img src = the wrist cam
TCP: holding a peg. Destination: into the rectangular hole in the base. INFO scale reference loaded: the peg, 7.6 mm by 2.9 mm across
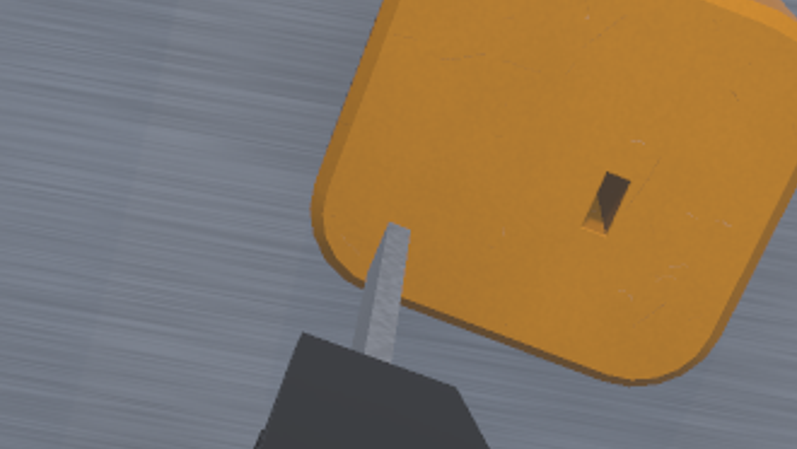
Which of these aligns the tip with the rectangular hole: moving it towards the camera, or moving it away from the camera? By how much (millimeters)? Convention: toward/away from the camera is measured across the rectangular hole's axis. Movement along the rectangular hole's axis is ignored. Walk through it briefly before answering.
Tip at [388, 252], rectangular hole at [606, 204]
Gap along the axis ≈ 11.8 mm
Pushed straight in, it lands at [394, 222]
Its miss has a component of 13.2 px away from the camera
Scale that way ≈ 7.2 px/mm
Offset = 13.2 / 7.2 = 1.8 mm
Final answer: Towards, 1.8 mm

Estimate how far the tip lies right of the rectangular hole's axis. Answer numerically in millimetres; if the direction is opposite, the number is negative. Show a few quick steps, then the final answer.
Tip at [388, 252], rectangular hole at [606, 204]
Gap along the axis ≈ 11.8 mm
Pushed straight in, it lands at [394, 222]
Its miss has a component of 212.6 px left
Scale that way ≈ 7.58 px/mm
Offset = 212.6 / 7.58 = 28.0 mm
Final answer: -28.0

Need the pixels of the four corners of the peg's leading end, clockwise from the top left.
[389, 221], [410, 230], [388, 282], [367, 273]

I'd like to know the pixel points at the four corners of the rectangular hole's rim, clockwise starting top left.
[606, 172], [630, 181], [605, 236], [582, 226]

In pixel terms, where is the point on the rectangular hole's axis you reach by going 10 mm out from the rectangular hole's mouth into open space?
[611, 228]

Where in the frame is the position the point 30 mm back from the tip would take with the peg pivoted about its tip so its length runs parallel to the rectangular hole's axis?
[372, 343]

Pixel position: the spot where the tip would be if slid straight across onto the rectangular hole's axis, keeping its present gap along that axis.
[612, 233]
